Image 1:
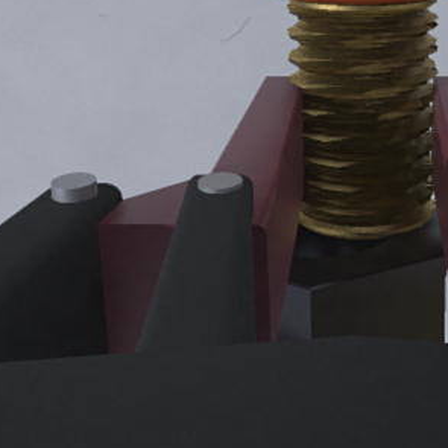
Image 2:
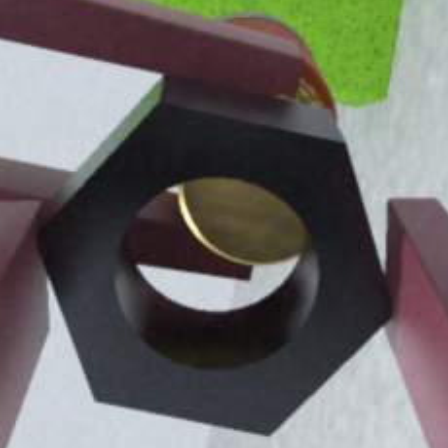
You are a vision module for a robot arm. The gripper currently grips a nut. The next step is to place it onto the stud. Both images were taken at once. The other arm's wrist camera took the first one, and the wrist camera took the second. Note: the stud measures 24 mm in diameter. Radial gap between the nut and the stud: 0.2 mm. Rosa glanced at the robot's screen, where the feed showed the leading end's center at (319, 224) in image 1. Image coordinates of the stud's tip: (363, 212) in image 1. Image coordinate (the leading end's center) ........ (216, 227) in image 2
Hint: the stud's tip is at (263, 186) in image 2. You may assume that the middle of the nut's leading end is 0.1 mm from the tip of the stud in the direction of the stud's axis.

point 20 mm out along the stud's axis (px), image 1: (363, 324)
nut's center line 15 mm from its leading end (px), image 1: (320, 311)
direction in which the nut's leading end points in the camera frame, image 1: [0.00, -0.97, -0.24]
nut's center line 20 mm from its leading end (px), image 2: (216, 275)
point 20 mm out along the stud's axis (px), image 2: (269, 229)
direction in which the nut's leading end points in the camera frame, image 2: [-0.01, -0.28, 0.96]
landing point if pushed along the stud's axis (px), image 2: (216, 226)
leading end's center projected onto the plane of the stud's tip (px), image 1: (319, 223)
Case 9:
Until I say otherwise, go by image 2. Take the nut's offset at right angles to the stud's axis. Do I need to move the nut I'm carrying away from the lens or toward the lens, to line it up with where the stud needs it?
I need to move it toward the lens.
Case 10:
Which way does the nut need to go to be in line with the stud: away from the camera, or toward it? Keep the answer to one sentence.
It needs to go toward the camera.
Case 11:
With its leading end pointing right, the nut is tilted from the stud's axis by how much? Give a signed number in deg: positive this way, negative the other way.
0.0
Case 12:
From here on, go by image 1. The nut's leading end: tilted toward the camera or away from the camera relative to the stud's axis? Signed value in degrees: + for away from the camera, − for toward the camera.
0.0
